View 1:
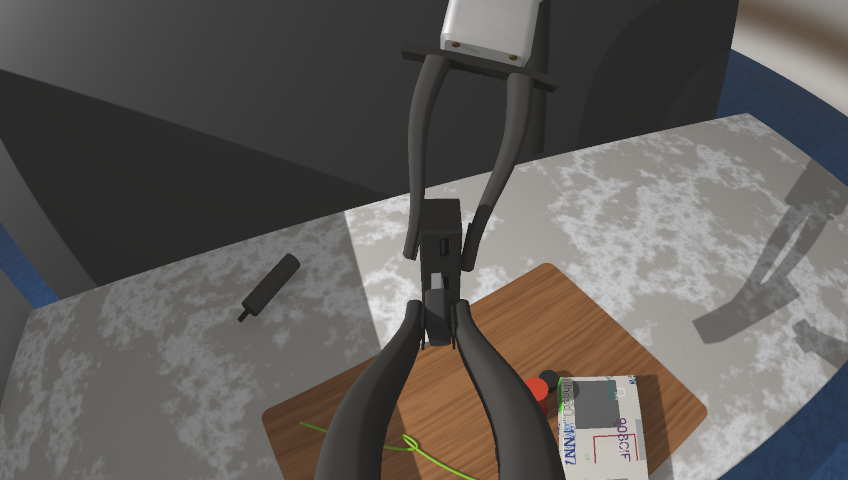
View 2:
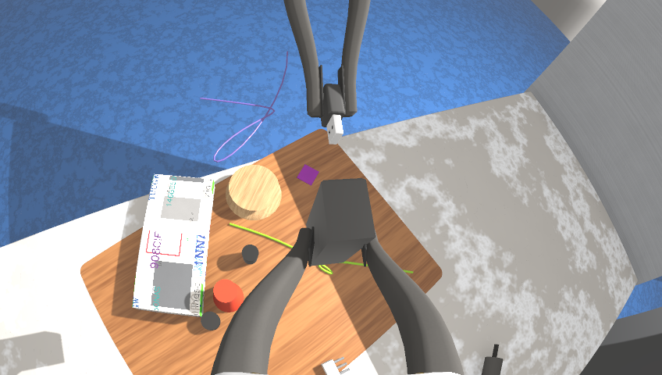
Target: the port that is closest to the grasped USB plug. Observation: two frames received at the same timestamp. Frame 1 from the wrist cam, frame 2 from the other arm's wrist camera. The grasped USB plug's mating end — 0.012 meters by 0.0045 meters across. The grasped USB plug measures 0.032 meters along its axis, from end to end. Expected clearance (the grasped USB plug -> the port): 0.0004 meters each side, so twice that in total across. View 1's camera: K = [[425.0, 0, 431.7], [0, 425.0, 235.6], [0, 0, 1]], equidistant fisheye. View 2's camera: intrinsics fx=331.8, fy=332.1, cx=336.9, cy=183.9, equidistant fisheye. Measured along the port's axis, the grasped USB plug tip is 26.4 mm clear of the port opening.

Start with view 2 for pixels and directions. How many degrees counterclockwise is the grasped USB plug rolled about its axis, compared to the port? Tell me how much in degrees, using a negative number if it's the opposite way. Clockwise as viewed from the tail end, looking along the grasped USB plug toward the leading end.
8
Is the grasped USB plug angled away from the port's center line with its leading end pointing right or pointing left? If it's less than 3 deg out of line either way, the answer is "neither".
neither
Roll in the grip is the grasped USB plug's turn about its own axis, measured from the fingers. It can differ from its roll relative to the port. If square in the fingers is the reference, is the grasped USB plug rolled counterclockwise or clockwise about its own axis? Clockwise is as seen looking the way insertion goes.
Counterclockwise
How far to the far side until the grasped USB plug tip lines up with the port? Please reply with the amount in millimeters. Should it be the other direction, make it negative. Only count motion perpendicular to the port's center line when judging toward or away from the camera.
0
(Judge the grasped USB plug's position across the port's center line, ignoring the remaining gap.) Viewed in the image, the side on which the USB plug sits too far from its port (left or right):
Right
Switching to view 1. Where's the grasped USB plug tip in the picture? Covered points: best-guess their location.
(437, 281)
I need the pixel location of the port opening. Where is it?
(444, 247)
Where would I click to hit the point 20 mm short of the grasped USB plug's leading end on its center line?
(438, 313)
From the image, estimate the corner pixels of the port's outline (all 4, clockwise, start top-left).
(439, 238), (449, 238), (449, 256), (439, 256)
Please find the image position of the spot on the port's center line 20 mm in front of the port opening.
(445, 274)
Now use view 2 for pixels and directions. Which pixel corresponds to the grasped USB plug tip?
(336, 139)
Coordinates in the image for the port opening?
(335, 186)
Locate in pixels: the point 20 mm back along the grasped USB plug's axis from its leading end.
(331, 108)
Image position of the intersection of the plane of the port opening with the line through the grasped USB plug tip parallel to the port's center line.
(343, 184)
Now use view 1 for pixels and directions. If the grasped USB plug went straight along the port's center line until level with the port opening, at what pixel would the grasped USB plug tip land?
(437, 245)
